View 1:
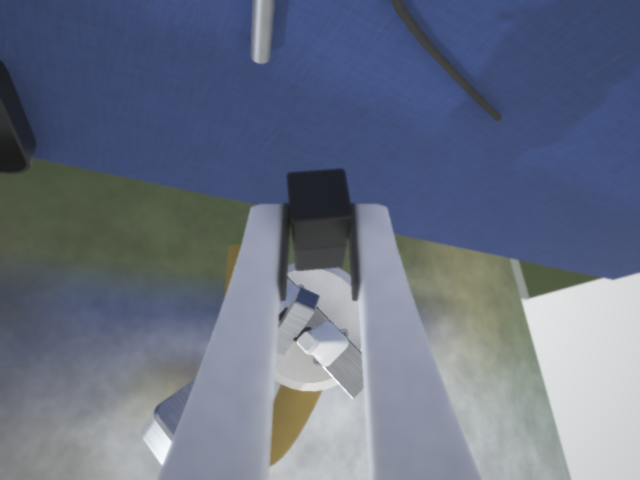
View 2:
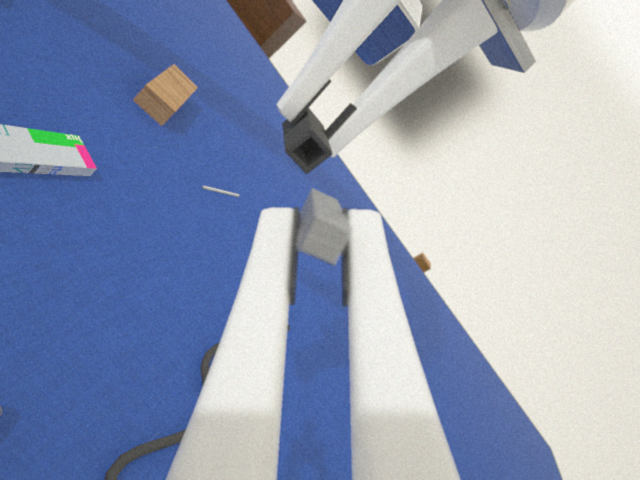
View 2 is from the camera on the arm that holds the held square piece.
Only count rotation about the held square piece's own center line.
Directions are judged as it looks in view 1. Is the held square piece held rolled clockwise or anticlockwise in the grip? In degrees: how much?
24.2 degrees anticlockwise
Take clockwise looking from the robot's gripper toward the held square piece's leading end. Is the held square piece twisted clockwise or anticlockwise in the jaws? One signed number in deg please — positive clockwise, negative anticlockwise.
24.2
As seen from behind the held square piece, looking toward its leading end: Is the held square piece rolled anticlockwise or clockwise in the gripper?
Clockwise
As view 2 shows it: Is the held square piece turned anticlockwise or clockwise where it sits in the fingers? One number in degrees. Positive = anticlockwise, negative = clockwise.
-24.2
